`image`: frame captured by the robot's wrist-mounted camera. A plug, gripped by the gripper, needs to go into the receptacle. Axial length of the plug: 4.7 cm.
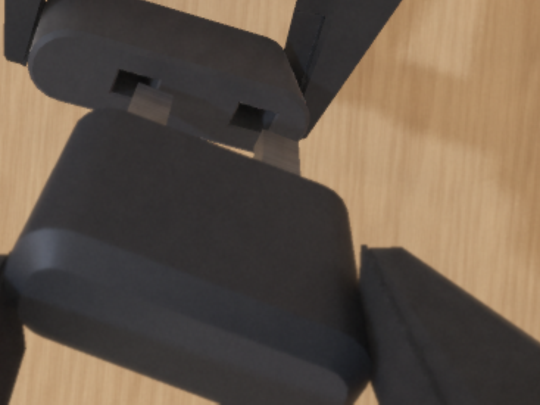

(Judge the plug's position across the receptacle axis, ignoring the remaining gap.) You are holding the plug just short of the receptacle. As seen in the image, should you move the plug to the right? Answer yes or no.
No
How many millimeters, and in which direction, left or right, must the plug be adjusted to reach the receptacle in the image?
2.8 mm, left
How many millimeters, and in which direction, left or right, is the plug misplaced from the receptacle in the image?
2.8 mm, right
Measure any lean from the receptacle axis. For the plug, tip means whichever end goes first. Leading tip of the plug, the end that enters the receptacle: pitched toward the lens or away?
Away
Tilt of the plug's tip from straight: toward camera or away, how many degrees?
Away, 4°
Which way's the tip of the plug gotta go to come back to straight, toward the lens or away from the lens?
Toward
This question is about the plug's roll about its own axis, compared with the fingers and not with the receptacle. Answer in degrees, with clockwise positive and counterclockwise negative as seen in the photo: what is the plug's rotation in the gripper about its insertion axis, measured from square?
+21°
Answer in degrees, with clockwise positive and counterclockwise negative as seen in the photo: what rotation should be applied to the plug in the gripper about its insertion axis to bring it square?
-21°
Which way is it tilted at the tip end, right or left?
right
